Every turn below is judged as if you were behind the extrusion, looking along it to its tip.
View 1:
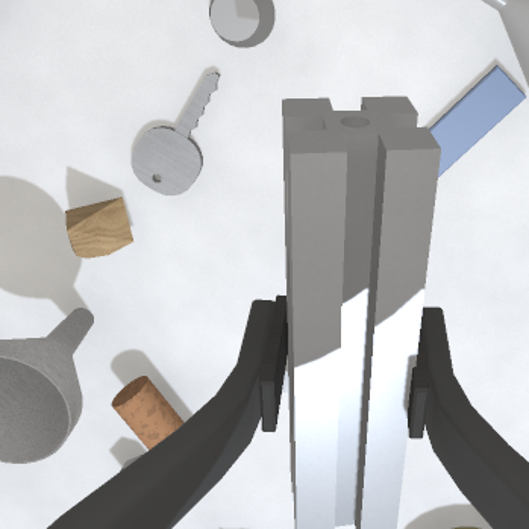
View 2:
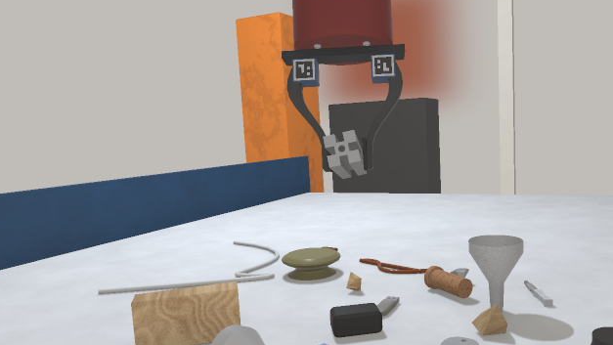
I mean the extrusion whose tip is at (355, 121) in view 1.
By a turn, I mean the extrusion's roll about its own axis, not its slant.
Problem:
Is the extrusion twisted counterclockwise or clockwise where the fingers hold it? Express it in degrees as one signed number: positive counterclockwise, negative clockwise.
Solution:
-10
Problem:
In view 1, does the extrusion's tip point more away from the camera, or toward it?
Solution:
toward
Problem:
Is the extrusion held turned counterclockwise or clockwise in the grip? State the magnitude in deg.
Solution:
clockwise, 10°
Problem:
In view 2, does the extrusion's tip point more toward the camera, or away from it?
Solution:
toward
